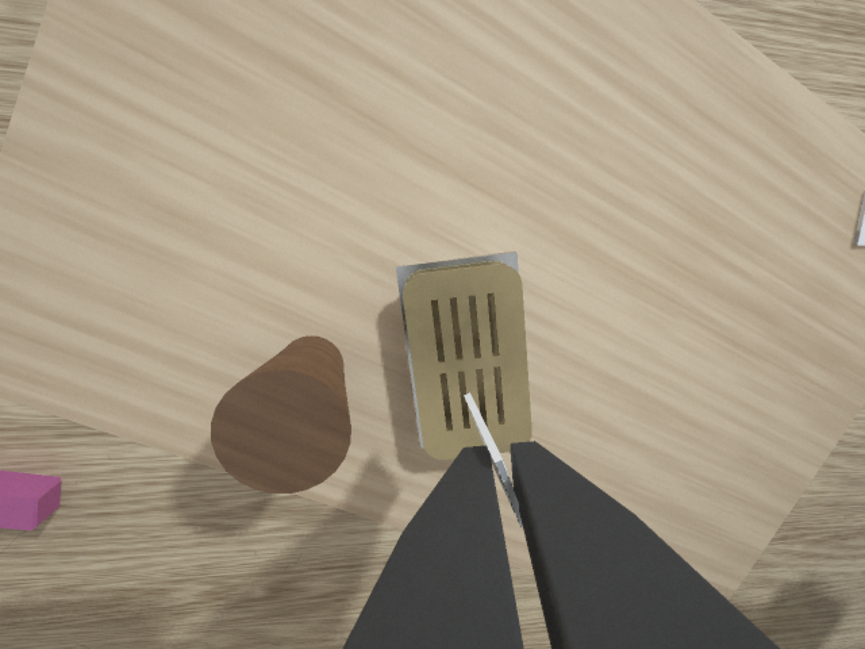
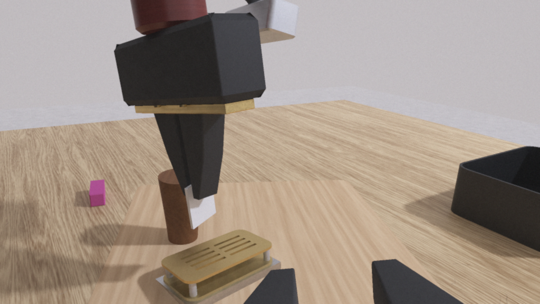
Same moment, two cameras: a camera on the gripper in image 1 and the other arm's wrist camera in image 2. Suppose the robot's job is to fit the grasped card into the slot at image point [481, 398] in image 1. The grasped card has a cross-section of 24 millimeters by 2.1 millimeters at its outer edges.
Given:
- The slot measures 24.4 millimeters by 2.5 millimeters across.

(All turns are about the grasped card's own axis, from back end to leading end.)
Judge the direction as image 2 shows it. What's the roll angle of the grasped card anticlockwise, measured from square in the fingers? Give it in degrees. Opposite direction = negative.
13.4
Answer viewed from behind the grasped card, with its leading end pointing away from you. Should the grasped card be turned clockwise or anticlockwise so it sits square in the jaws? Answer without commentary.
clockwise
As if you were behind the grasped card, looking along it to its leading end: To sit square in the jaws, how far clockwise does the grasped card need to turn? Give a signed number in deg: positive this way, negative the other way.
13.4
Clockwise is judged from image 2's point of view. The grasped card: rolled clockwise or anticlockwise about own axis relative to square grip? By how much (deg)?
anticlockwise, 13.4 degrees
